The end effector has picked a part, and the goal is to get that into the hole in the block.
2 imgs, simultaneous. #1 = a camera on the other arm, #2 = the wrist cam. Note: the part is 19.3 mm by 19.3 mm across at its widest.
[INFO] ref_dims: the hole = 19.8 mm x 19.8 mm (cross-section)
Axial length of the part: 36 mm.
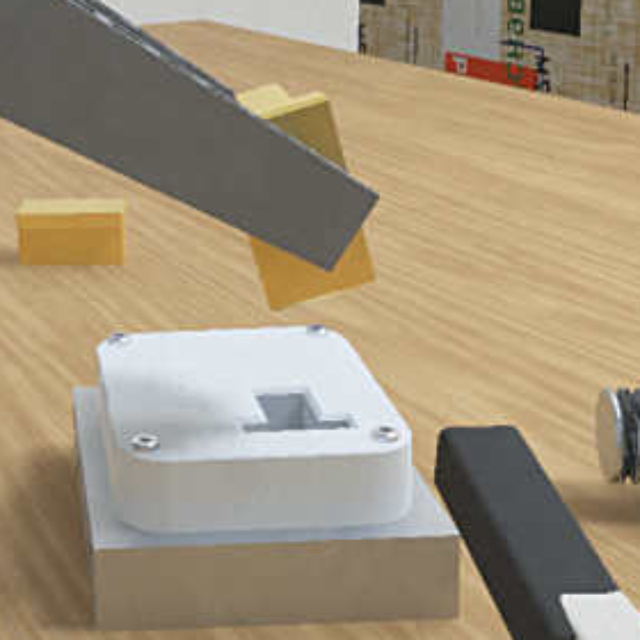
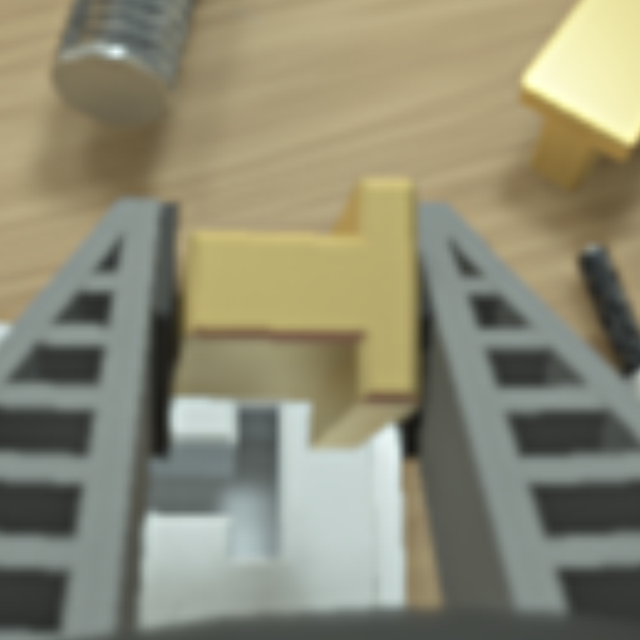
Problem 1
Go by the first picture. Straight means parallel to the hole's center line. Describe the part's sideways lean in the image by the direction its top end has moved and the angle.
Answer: Left, 13.9°
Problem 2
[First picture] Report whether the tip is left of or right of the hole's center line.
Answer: right
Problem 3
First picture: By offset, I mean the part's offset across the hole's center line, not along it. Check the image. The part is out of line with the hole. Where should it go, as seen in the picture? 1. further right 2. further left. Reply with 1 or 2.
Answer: 2
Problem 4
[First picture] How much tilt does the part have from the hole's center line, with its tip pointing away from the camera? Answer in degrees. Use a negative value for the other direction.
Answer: +5.7
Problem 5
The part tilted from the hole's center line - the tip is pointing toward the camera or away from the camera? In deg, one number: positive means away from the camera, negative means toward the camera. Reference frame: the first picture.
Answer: +5.7
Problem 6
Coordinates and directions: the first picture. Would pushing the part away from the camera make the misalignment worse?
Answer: No
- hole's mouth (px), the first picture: (288, 408)
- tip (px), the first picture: (312, 281)
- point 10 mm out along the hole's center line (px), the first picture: (288, 358)
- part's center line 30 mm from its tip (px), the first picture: (271, 130)
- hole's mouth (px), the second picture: (199, 476)
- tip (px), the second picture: (265, 360)
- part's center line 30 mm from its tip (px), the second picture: (297, 300)
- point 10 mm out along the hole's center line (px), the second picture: (200, 447)
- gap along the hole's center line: 27.3 mm
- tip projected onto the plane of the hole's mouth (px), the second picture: (254, 452)
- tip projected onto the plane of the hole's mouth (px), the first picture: (312, 420)
